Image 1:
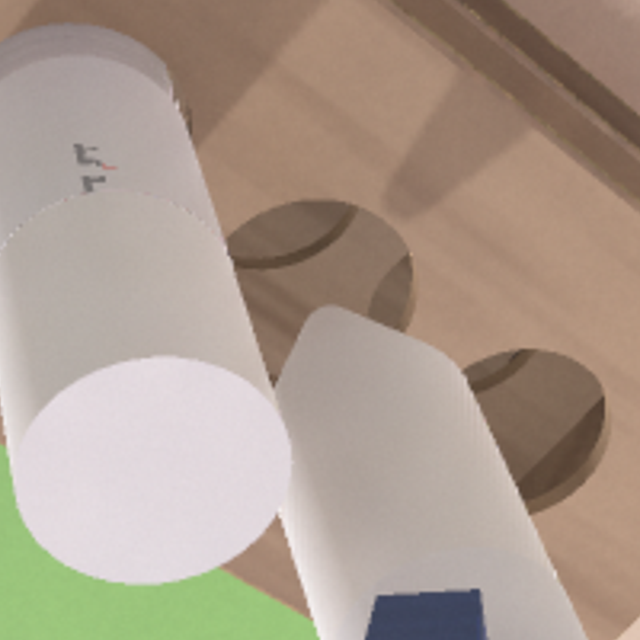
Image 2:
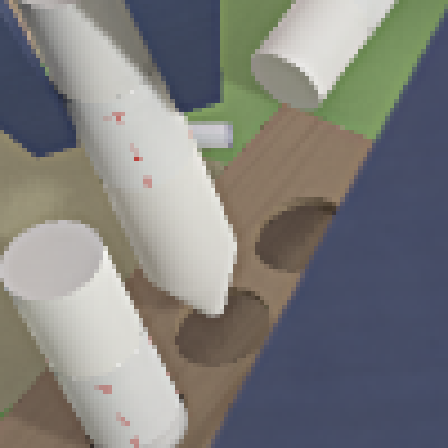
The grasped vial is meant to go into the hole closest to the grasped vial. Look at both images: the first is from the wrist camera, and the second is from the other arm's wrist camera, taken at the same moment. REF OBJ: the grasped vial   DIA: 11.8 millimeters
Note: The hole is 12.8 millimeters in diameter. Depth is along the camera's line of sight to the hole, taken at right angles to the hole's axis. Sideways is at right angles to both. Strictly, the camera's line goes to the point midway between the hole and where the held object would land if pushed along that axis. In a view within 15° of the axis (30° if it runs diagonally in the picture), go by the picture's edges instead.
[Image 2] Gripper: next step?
It's lined up and straight, so push it straight in.
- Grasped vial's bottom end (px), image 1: [329, 328]
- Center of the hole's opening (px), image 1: [310, 297]
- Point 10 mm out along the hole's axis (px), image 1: [344, 387]
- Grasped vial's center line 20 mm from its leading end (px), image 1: [407, 529]
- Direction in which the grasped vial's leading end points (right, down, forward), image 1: [-0.32, -0.58, 0.75]
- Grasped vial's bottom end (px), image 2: [213, 307]
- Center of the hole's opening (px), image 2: [221, 326]
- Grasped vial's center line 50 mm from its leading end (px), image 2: [89, 31]
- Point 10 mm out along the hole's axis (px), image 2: [199, 278]
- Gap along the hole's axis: 4 mm
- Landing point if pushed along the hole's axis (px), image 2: [221, 324]
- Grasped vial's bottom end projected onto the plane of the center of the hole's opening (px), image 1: [317, 296]
